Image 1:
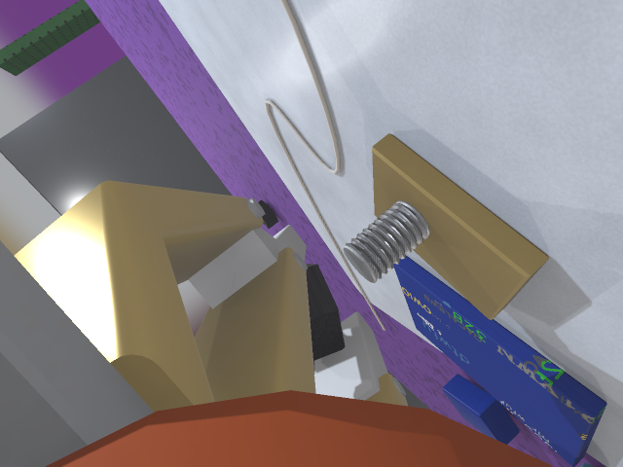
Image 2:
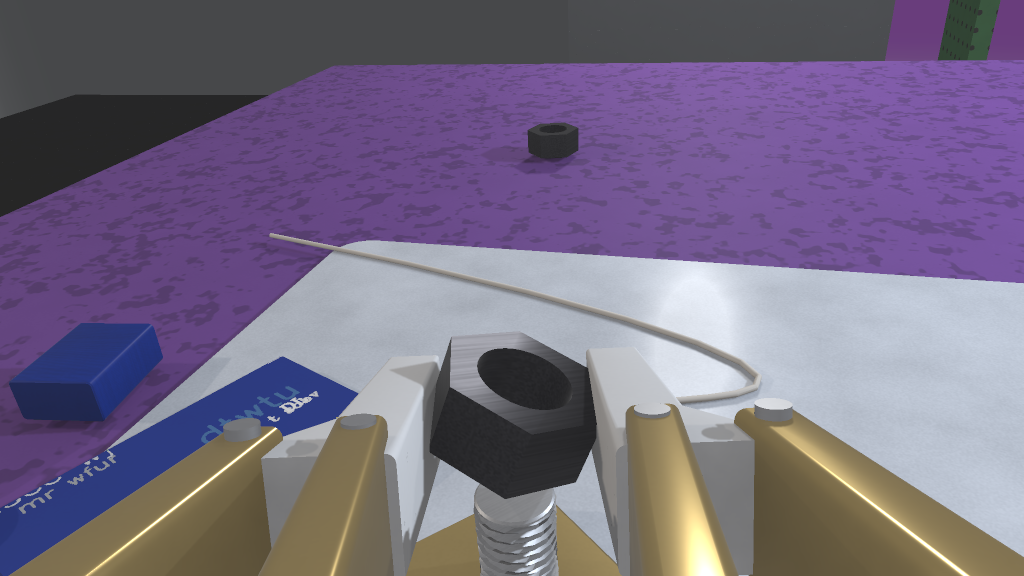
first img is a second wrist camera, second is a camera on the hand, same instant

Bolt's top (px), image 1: (358, 265)
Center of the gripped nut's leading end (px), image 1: (325, 303)
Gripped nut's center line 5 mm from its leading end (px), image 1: (310, 309)
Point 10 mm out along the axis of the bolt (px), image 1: (334, 285)
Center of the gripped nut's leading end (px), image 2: (501, 439)
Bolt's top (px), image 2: (514, 494)
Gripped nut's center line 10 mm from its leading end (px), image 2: (518, 394)
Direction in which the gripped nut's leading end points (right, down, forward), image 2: [-0.30, 0.84, 0.45]
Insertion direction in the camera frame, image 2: [0.06, 0.88, 0.46]
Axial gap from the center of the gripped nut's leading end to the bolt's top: 16.2 mm
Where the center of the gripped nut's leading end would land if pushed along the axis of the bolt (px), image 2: (506, 509)
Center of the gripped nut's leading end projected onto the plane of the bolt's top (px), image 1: (365, 269)

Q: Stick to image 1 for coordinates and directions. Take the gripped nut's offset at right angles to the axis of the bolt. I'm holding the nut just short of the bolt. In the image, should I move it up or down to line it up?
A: up

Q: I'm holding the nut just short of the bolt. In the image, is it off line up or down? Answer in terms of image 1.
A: down

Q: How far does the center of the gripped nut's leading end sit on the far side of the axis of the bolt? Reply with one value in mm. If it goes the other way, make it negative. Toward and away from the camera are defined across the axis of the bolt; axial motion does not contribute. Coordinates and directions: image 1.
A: -3.5

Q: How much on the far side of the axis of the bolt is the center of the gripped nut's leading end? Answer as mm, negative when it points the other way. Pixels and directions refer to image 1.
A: -3.5

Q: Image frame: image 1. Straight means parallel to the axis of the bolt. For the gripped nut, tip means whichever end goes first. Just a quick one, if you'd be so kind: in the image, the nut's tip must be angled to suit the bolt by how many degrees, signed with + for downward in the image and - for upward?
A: -19.8°

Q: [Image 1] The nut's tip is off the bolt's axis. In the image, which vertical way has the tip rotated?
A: Down
